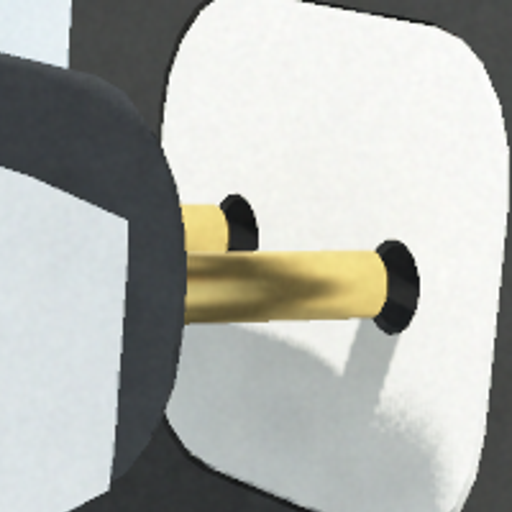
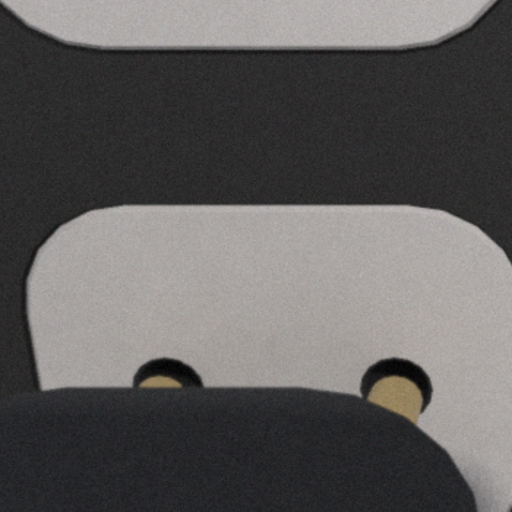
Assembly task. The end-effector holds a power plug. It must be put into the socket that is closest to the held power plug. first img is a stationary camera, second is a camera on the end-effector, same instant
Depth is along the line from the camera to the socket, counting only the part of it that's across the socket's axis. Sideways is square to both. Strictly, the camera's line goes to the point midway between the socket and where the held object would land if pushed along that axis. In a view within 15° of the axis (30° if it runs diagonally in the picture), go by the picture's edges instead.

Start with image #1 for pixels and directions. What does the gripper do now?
It's lined up and straight, so push it straight in.
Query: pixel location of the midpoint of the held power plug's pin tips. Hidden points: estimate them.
(292, 258)
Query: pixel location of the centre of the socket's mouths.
(310, 261)
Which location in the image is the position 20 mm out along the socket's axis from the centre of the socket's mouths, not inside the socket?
(43, 267)
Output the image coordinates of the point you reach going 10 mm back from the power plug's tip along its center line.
(161, 261)
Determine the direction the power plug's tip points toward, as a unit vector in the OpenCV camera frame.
[0.86, -0.09, 0.49]
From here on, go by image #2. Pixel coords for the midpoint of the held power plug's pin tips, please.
(280, 396)
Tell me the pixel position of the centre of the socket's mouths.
(282, 389)
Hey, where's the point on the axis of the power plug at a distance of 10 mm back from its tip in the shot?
(246, 468)
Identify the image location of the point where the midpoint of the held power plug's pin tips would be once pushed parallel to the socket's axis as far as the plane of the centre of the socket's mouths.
(285, 386)
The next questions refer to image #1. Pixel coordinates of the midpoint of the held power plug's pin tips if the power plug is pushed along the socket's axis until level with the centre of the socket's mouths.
(313, 258)
